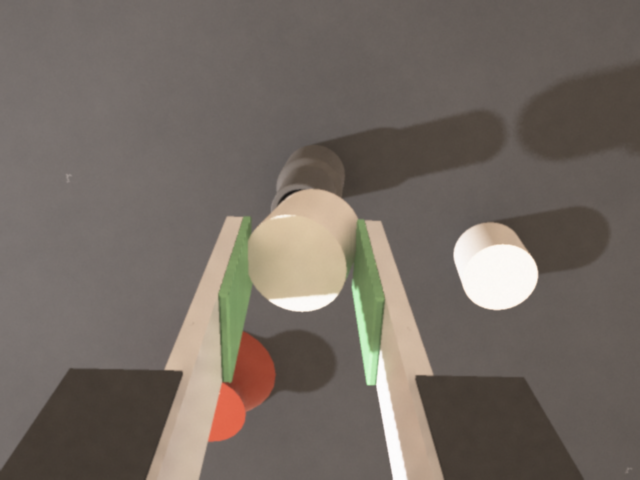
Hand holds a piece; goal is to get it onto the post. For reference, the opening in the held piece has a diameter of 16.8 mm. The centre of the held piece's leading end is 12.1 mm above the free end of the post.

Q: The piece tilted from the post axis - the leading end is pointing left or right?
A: right
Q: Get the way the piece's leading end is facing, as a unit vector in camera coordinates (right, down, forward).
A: [0.24, -0.37, 0.90]
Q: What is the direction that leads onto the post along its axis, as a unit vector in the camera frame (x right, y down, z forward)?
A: [0.09, -0.39, 0.92]
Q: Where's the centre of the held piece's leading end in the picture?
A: (316, 232)
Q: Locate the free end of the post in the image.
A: (300, 213)
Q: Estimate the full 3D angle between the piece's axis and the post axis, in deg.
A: 9°
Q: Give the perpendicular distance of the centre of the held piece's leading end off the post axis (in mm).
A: 5.3 mm
